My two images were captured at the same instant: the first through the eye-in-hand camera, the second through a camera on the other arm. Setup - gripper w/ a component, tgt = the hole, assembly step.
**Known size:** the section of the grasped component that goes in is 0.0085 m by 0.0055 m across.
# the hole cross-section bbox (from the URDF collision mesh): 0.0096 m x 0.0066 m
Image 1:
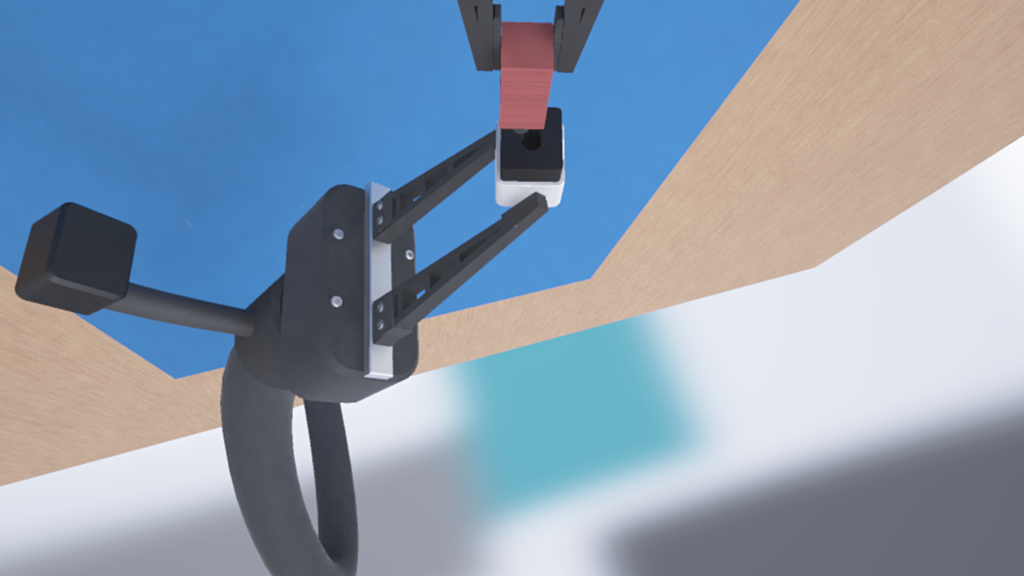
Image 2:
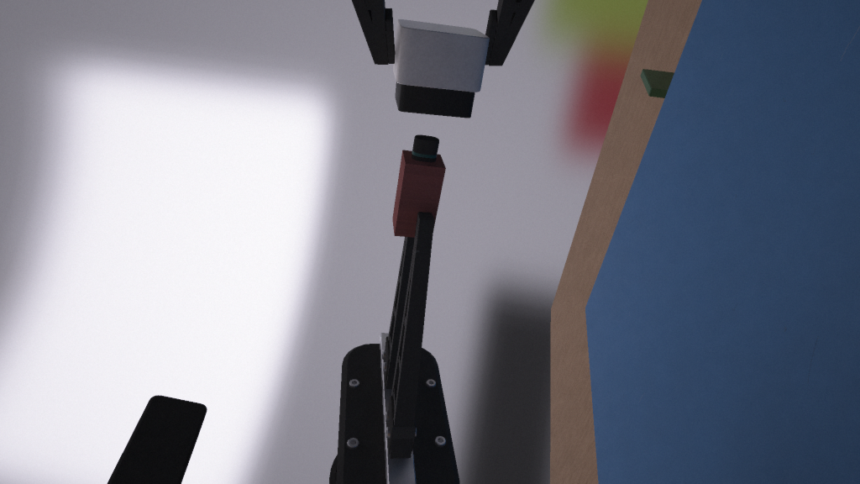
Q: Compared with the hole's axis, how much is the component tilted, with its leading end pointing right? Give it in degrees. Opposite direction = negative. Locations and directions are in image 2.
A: +2
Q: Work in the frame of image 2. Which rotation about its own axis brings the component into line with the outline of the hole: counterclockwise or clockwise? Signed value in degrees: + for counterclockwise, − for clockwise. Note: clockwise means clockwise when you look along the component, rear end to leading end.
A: 0
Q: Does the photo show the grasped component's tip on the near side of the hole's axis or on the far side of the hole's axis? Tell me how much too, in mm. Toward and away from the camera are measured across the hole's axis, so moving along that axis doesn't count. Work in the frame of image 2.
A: 4.1 mm to the near side
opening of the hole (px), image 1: (531, 137)
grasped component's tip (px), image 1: (520, 122)
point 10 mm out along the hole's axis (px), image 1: (533, 119)
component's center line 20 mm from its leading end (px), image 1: (524, 81)
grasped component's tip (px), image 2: (427, 138)
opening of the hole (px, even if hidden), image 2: (431, 106)
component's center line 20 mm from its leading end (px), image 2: (417, 192)
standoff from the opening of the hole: 9.5 mm
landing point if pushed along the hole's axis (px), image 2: (430, 109)
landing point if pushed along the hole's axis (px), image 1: (519, 139)
